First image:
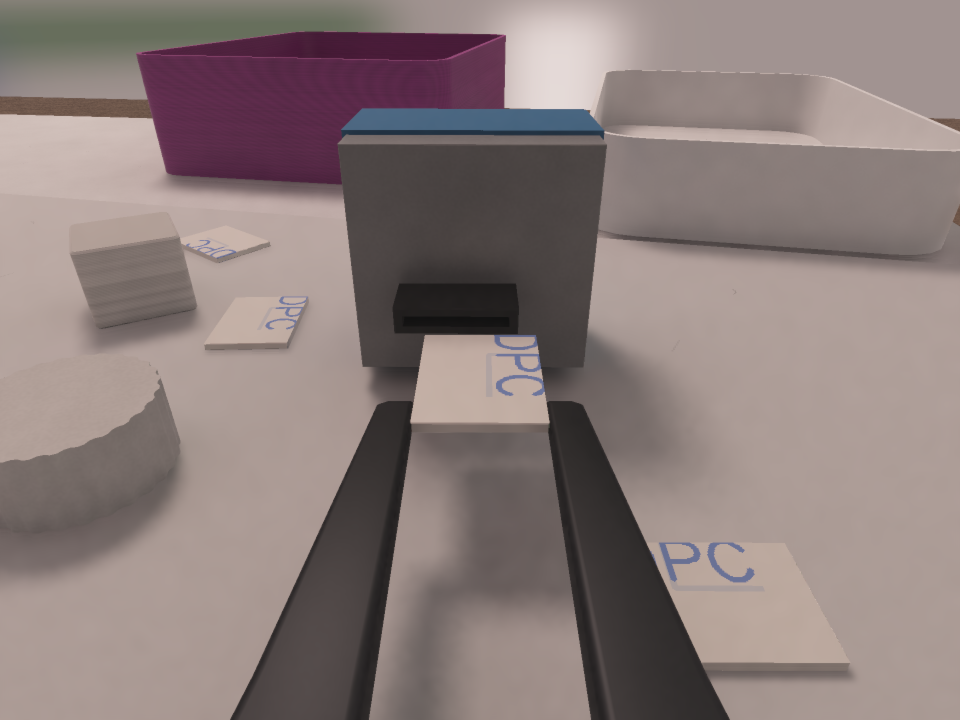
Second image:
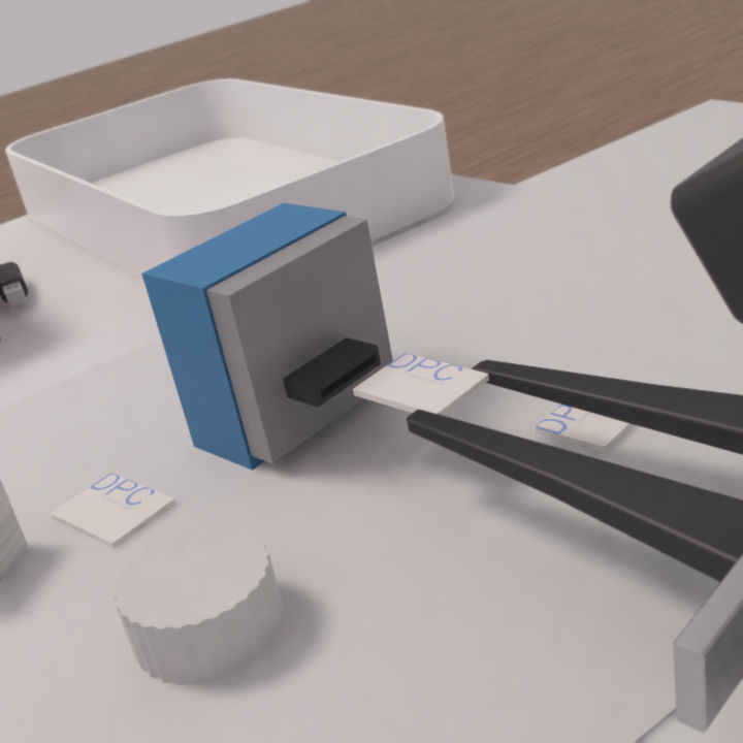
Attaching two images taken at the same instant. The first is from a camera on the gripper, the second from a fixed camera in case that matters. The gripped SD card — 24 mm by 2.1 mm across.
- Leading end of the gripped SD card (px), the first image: [480, 338]
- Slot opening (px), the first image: [455, 321]
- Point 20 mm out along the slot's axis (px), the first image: [452, 368]
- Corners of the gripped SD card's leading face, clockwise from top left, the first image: [425, 334], [535, 334], [535, 343], [425, 342]
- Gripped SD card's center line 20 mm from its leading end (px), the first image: [480, 389]
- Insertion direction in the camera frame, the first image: [0.00, -0.52, 0.86]
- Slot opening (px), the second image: [349, 376]
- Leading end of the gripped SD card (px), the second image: [379, 373]
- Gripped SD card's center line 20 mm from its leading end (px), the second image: [430, 387]
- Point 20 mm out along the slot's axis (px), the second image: [399, 390]
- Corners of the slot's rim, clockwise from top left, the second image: [320, 391], [375, 354], [376, 361], [322, 398]
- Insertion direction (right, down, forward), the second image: [-0.73, -0.20, 0.65]
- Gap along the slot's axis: 7.5 mm
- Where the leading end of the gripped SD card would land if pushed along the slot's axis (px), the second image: [361, 368]
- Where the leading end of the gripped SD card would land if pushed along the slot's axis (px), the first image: [480, 322]
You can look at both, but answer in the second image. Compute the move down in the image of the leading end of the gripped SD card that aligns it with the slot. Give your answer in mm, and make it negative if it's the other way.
+3.3
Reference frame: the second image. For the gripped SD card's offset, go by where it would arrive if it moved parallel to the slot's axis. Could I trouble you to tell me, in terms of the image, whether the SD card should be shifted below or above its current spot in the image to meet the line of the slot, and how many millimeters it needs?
Below, 3.3 mm
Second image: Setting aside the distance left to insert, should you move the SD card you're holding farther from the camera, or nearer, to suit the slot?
Nearer
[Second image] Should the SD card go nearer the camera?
Yes
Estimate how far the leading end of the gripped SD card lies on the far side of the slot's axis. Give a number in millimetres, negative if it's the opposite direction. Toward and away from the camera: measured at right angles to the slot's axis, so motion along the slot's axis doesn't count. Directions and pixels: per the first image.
0.0
